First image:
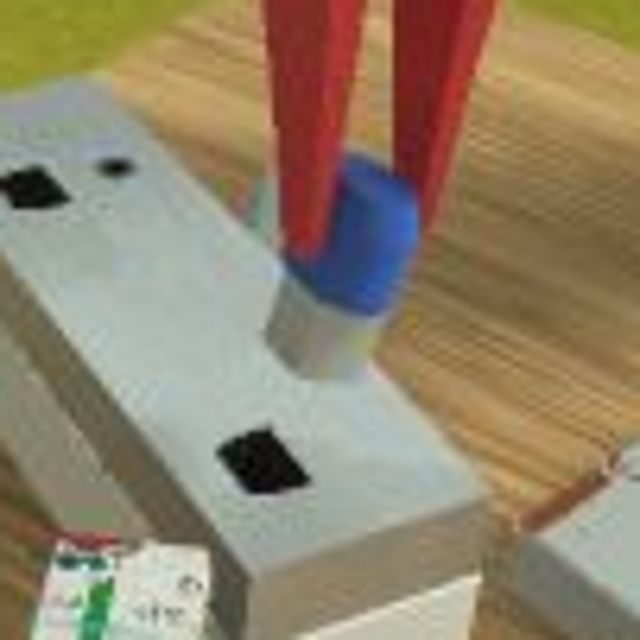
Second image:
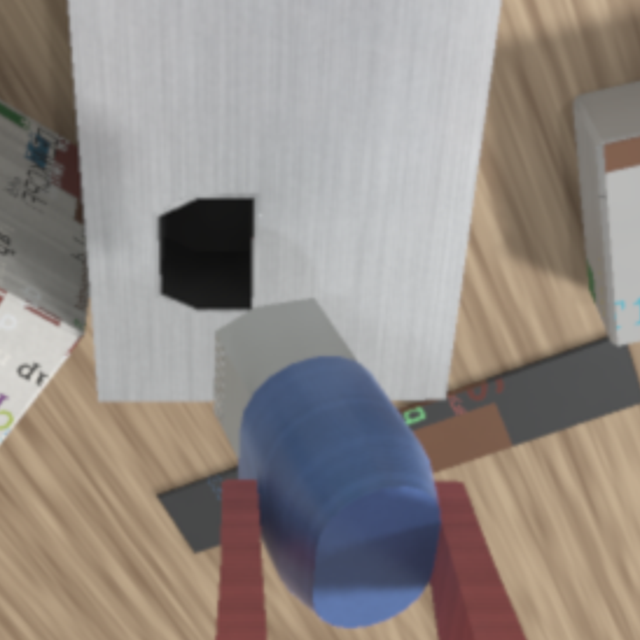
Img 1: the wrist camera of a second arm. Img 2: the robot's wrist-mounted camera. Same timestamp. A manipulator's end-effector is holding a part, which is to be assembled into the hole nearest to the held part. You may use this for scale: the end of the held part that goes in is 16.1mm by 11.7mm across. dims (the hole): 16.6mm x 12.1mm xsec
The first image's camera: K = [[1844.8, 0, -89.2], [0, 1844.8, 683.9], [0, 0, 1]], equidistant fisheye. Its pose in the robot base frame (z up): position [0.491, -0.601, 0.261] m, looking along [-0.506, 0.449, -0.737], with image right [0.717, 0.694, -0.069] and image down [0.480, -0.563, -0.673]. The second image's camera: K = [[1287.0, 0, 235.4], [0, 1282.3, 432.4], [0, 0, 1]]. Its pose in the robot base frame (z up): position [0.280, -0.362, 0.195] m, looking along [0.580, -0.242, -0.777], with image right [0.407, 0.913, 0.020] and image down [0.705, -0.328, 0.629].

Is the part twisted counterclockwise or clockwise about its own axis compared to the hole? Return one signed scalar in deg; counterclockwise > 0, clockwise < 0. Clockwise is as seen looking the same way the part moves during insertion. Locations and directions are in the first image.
-1
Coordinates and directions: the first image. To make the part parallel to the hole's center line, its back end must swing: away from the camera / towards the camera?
Towards
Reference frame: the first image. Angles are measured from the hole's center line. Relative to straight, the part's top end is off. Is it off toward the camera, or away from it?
away
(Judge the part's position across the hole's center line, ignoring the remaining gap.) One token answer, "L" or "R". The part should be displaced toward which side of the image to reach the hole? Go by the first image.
L
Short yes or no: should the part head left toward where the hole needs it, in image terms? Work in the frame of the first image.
Yes
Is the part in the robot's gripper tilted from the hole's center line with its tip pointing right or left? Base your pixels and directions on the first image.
Left
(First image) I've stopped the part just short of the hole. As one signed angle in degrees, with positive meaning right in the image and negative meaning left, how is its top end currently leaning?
14°
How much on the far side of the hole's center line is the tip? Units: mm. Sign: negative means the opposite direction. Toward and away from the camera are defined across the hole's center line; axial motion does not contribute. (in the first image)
+2
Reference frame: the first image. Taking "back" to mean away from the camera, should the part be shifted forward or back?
forward
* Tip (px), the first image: (305, 358)
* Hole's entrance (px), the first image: (261, 463)
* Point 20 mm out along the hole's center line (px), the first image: (268, 371)
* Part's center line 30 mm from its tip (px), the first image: (363, 200)
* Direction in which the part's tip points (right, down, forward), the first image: [-0.20, 0.74, 0.64]
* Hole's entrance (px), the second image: (206, 255)
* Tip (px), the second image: (262, 363)
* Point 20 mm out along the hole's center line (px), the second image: (206, 345)
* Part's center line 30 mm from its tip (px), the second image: (360, 532)
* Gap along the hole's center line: 22 mm
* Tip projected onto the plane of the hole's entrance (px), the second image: (256, 264)
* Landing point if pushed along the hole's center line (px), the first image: (296, 457)
